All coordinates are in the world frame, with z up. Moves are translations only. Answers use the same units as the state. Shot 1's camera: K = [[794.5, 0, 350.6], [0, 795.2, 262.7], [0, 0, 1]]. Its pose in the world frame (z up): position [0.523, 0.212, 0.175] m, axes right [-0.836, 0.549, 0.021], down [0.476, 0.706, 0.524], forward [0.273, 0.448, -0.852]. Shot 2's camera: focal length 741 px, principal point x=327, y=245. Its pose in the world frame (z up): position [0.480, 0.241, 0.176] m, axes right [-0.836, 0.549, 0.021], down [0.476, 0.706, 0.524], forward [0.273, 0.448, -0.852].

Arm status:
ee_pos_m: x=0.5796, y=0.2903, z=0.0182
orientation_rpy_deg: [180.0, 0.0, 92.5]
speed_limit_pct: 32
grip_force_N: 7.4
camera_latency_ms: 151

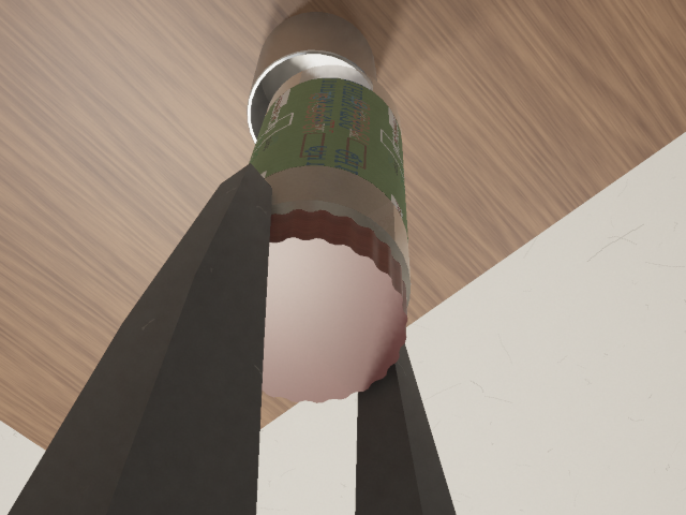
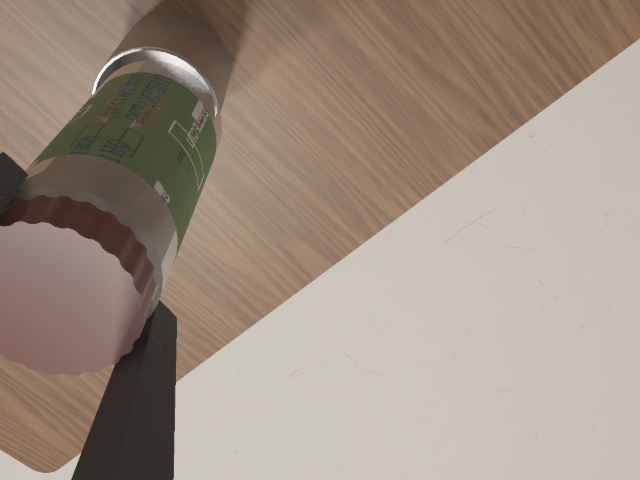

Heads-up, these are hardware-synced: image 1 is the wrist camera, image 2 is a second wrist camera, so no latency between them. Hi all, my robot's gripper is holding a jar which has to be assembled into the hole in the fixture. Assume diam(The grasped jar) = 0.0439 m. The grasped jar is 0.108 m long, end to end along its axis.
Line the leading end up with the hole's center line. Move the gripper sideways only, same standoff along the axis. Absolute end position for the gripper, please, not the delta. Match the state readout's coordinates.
x=0.5879, y=0.2910, z=0.0182
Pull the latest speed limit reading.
32%
